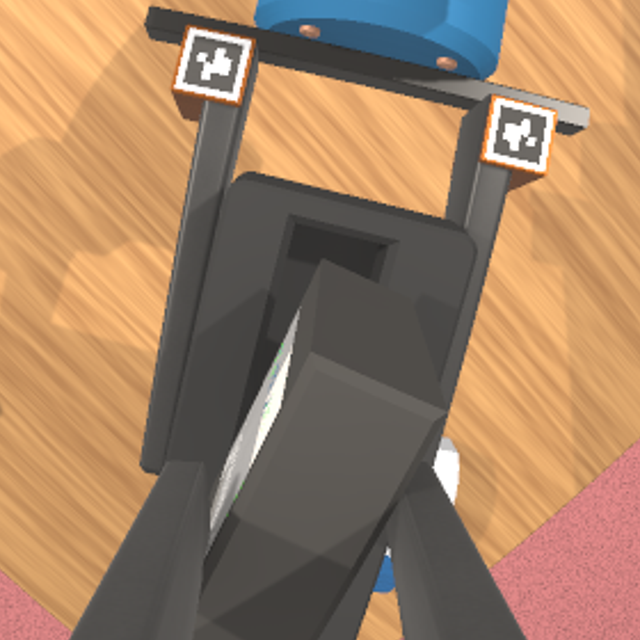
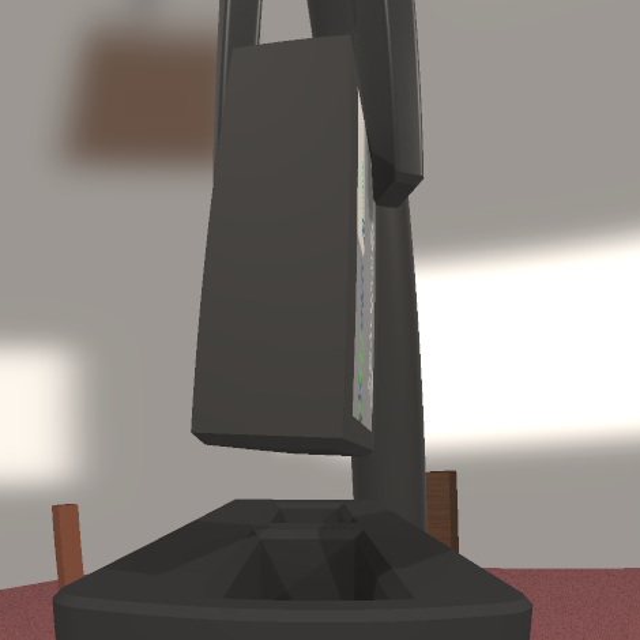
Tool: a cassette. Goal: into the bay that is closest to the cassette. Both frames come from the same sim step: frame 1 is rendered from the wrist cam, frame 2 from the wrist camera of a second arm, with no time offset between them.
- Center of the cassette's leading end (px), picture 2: (306, 452)
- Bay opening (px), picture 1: (310, 357)
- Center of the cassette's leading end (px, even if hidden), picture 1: (308, 395)
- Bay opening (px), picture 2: (307, 553)
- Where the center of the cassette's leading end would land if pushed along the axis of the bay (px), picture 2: (306, 550)

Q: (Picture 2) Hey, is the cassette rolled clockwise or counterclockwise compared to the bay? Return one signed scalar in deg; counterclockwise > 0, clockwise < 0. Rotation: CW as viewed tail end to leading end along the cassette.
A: -10.8
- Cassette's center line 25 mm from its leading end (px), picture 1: (303, 443)
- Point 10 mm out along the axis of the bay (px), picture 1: (310, 372)
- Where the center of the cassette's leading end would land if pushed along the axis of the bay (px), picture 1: (308, 369)
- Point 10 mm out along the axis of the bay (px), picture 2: (307, 494)
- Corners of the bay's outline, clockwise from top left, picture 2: (260, 530), (355, 530), (395, 595), (215, 593)
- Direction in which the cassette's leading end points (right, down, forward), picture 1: [0.05, -0.13, 0.99]

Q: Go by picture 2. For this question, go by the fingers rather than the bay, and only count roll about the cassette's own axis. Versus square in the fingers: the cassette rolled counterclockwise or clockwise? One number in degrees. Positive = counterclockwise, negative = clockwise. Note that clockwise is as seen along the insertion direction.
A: -24.6
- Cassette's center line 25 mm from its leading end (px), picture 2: (312, 310)

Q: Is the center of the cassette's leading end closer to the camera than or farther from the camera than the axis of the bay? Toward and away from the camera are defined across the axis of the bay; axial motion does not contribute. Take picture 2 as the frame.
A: Farther

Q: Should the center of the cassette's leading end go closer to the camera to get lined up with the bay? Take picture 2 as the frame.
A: Yes
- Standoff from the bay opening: 17 mm

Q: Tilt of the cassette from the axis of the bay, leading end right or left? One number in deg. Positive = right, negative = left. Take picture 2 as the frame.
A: -2.3

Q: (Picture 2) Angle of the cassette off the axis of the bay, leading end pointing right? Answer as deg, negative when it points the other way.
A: -2.3

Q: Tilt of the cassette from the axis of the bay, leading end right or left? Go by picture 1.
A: Right

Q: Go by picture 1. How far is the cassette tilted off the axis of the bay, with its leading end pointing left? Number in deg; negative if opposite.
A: -2.3
